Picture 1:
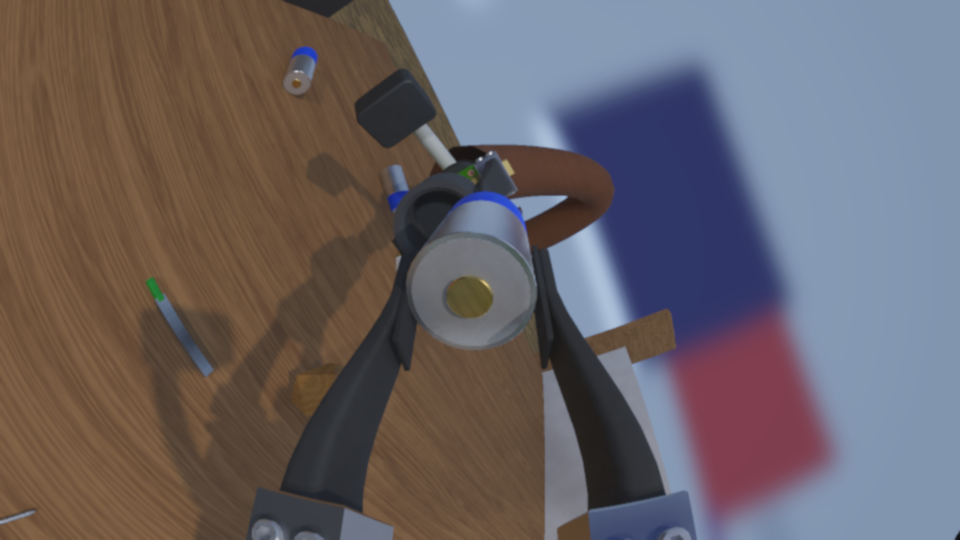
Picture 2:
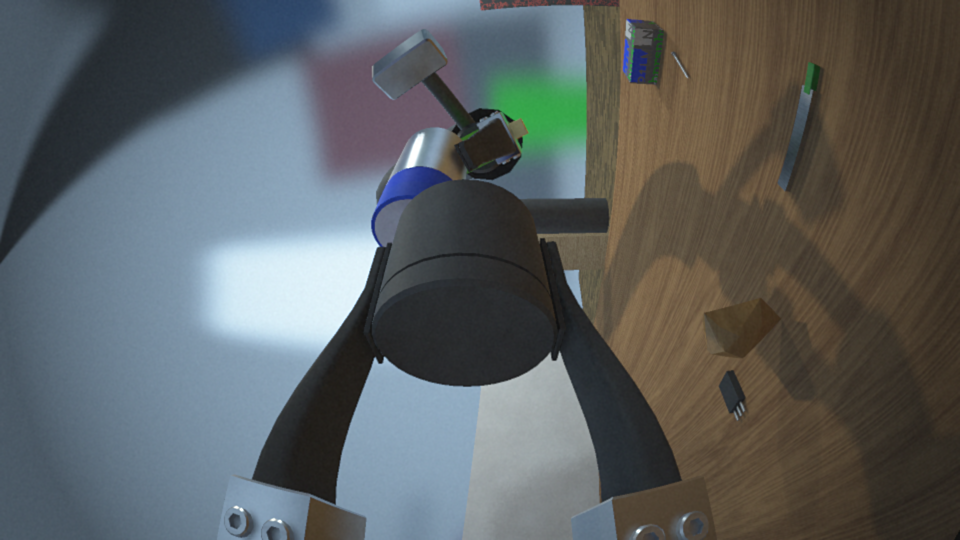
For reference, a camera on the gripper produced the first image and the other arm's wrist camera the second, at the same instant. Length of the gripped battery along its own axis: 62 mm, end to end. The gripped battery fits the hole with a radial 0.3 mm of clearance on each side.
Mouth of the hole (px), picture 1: (438, 227)
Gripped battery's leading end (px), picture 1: (485, 231)
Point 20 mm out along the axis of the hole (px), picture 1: (432, 239)
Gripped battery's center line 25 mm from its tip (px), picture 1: (480, 250)
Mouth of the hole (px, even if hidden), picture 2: (466, 240)
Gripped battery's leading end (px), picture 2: (413, 232)
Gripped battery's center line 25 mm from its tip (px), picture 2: (424, 195)
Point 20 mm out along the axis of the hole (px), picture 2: (467, 205)
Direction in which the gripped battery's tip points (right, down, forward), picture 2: [-0.04, 0.70, -0.72]
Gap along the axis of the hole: 0.0163 m
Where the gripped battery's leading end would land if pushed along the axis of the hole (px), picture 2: (407, 263)
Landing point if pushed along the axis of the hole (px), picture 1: (485, 221)
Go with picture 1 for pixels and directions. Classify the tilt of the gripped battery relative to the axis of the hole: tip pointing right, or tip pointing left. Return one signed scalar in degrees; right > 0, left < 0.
3
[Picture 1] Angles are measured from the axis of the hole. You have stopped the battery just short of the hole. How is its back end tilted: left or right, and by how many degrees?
Left, 3°
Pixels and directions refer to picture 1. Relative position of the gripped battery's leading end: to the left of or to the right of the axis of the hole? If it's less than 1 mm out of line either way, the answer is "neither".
Right
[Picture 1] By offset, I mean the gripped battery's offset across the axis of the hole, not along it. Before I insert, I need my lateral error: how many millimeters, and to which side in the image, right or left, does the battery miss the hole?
21.7 mm, right
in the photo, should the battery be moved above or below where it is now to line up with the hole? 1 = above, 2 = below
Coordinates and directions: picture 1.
2
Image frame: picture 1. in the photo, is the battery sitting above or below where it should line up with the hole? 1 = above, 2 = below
1
